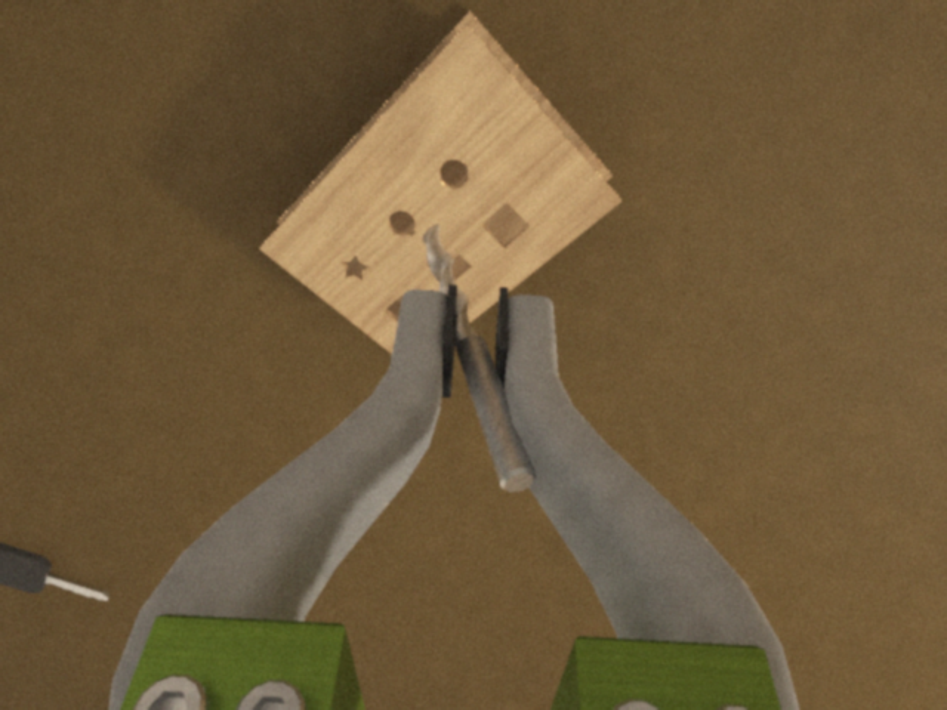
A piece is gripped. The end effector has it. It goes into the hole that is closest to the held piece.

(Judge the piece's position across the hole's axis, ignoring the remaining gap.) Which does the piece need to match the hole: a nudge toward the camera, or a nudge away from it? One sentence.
It needs a nudge toward the camera.

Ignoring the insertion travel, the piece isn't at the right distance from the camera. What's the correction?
Bring it closer to the camera.

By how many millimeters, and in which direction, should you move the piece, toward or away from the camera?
4.3 mm toward the camera

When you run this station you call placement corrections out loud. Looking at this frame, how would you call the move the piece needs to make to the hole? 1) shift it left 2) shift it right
2

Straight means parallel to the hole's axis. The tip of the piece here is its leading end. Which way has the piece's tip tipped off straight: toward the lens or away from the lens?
Toward the lens, by 4.1°.

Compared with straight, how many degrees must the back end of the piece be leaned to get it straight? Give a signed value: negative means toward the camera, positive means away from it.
-4.1°

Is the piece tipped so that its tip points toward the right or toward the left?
Its tip points toward the left.

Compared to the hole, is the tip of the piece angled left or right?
Left.
